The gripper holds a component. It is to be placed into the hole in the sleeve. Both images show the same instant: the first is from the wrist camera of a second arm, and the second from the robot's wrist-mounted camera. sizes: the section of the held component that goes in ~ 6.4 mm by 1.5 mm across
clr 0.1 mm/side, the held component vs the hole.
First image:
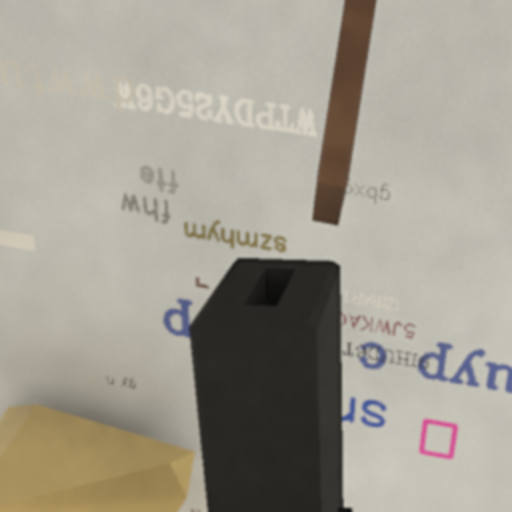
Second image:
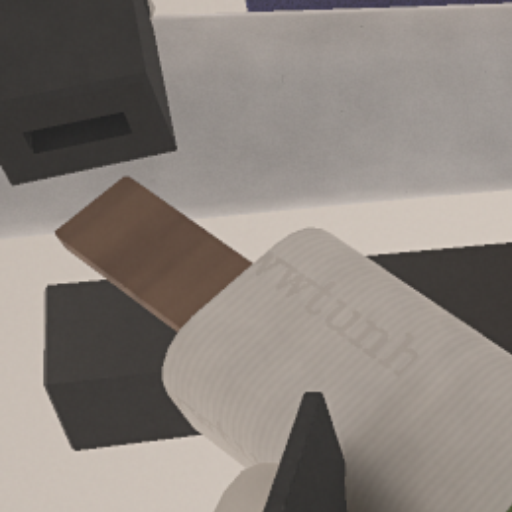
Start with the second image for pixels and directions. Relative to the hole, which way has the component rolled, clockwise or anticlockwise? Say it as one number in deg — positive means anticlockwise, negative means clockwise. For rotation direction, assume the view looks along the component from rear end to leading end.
7.6

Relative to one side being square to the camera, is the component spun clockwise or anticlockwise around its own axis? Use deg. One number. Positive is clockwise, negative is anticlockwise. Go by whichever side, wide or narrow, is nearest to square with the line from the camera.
15.4

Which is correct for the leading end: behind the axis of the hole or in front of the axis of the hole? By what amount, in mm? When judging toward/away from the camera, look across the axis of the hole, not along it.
Behind, 3.2 mm

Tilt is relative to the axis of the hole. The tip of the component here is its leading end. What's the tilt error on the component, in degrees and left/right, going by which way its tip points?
32.3° left

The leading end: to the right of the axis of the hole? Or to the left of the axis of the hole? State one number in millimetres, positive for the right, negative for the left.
0.5
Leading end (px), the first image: (328, 205)
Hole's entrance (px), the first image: (270, 286)
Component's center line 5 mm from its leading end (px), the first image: (343, 106)
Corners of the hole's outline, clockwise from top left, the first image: (265, 267), (295, 268), (277, 306), (243, 305)
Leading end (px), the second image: (94, 210)
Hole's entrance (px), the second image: (78, 133)
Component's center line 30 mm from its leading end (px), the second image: (413, 440)
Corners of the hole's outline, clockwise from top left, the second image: (21, 132), (123, 111), (132, 133), (32, 154)
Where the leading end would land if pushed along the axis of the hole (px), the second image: (90, 173)
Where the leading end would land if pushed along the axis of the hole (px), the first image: (329, 290)
